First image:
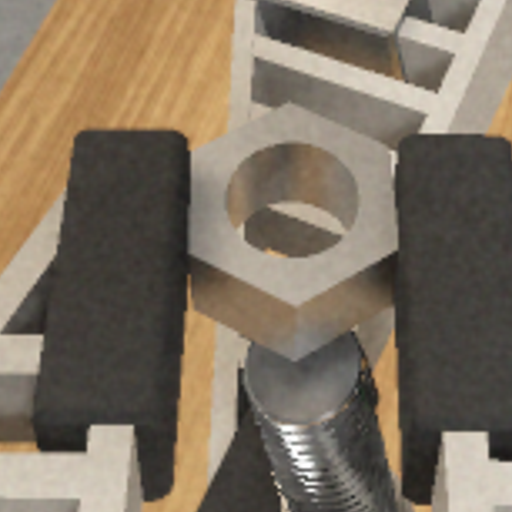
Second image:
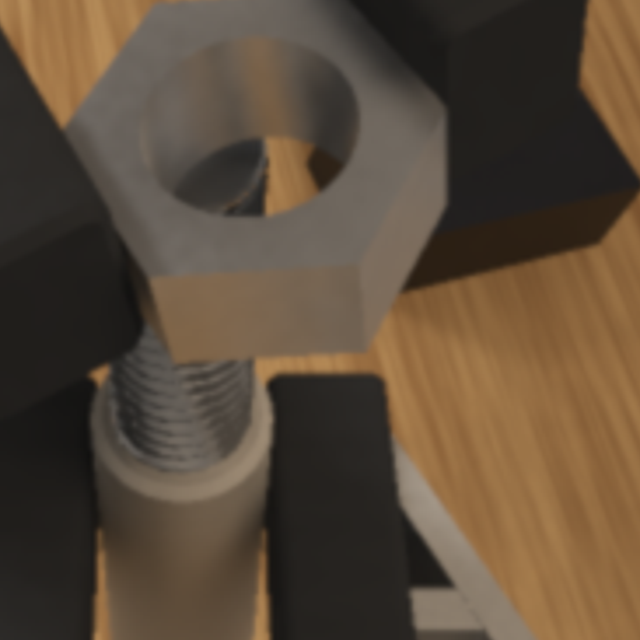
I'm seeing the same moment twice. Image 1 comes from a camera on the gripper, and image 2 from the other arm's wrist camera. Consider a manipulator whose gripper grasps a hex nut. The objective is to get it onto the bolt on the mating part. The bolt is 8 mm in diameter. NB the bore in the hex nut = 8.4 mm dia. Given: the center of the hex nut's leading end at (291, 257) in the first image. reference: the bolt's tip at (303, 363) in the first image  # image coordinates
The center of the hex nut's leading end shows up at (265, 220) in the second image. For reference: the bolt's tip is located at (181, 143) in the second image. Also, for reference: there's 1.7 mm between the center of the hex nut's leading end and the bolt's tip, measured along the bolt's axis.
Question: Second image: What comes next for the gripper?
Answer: Tilt the hex nut's rear end 7.5° right and 4.4° away from the camera, pivoting on its leading end. Shift the hex nut 3.7 mm left and 5.4 mm away from the camera. Then push it straight on.
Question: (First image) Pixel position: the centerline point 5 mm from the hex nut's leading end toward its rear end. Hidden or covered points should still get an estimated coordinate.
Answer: (292, 214)
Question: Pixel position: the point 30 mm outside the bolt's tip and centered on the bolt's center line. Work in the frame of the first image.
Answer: (220, 66)
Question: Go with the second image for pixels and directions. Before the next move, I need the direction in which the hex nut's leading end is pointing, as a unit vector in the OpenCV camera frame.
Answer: [0.13, 0.63, 0.76]
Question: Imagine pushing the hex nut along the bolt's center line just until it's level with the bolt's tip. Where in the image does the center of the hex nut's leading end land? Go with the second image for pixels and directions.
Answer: (263, 245)
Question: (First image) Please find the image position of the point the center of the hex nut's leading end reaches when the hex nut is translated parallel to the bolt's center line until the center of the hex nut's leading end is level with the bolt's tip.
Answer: (295, 271)
